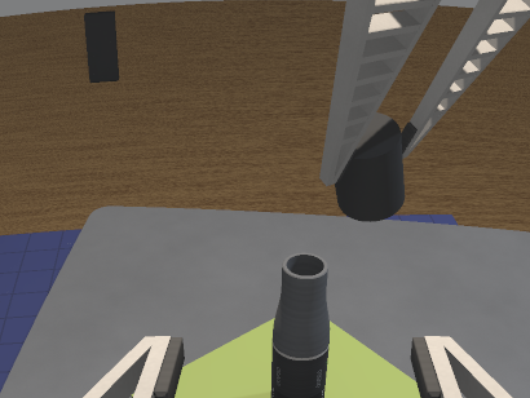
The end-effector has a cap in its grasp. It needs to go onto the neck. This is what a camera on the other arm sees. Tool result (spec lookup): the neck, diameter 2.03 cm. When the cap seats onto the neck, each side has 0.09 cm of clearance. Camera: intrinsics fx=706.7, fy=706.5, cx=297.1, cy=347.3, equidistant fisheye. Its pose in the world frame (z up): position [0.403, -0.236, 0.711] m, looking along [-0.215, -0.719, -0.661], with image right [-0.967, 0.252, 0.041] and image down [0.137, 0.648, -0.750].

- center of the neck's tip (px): (305,265)
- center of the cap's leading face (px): (371,197)
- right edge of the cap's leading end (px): (404,196)
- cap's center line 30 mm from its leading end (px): (364,137)
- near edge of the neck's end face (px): (303,277)
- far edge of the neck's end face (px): (307,253)
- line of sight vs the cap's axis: 45°
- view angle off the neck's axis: 55°
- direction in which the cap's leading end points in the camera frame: [0.16, 0.54, 0.83]
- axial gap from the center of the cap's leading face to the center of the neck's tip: 48 mm
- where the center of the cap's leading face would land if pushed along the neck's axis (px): (359,300)
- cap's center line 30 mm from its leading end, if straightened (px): (379,124)
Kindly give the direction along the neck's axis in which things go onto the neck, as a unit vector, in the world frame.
[0.00, 0.00, -1.00]
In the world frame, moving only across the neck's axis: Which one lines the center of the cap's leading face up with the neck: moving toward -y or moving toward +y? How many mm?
-y, 29 mm
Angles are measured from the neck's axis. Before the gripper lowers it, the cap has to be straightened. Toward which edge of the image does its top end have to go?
Right
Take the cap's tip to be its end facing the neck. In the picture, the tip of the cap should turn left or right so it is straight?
left
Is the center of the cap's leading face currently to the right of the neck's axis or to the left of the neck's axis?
right
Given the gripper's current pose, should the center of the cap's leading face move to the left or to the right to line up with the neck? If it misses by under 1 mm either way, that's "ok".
left
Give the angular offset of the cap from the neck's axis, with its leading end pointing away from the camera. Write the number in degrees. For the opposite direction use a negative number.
+17
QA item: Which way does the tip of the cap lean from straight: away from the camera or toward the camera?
The tip leans 17° away from the camera.
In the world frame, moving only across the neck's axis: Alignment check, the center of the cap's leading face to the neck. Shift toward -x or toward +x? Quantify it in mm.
+x, 15 mm
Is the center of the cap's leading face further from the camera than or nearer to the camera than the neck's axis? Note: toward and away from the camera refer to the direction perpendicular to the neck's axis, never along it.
nearer
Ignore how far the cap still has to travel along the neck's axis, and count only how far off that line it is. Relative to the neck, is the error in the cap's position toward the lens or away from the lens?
Toward the lens
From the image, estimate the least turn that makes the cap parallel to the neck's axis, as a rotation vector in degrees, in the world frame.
[12, -15, 0]
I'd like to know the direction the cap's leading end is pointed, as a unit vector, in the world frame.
[-0.26, -0.21, -0.94]
